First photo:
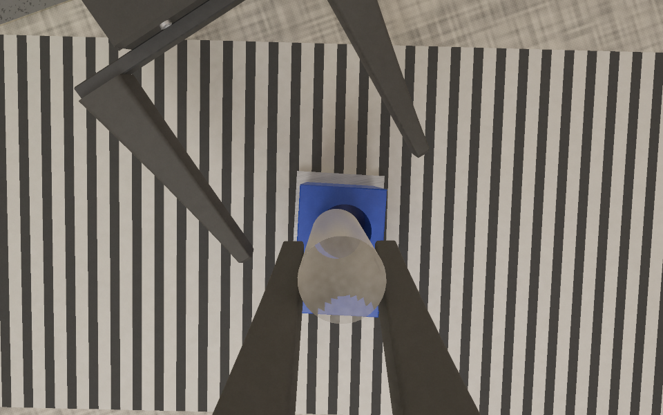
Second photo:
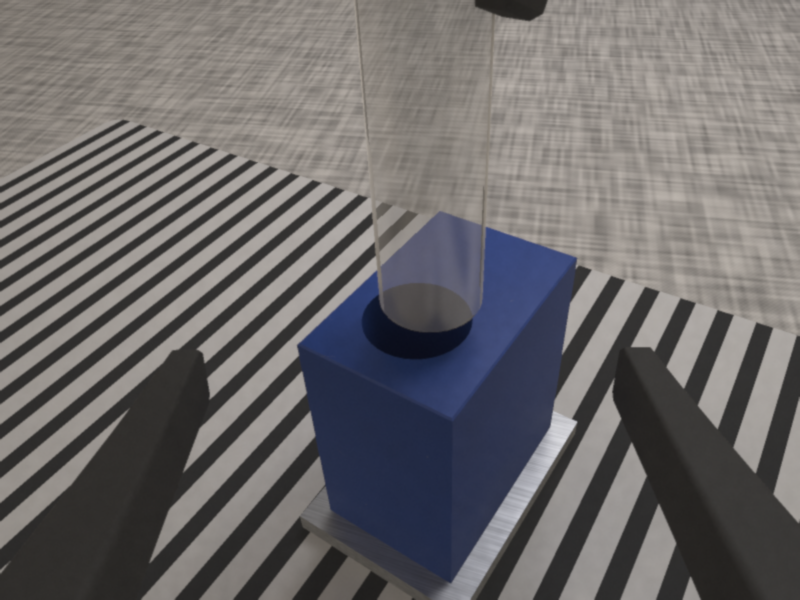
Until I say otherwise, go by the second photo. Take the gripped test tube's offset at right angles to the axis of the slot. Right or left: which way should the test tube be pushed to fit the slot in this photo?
It should be pushed to the left.

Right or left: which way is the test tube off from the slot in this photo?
It's off to the right.

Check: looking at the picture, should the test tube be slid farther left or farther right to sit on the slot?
Farther left

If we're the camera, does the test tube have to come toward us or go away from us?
away from us

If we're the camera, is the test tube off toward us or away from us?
toward us

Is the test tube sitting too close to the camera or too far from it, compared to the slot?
Too close
